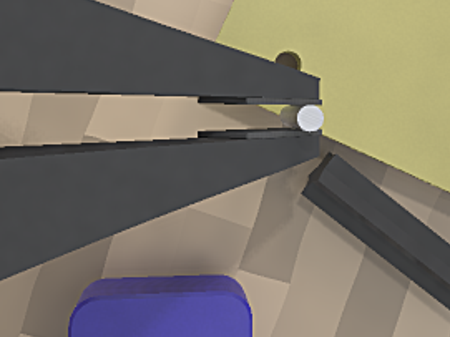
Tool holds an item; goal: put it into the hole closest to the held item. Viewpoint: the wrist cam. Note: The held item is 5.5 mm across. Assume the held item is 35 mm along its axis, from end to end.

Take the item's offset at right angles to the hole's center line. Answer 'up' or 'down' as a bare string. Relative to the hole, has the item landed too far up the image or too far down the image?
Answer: down
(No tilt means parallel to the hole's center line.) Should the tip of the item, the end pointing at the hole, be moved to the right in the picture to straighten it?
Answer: No
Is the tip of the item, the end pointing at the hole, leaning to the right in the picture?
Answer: Yes
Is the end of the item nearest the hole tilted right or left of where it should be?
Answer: right
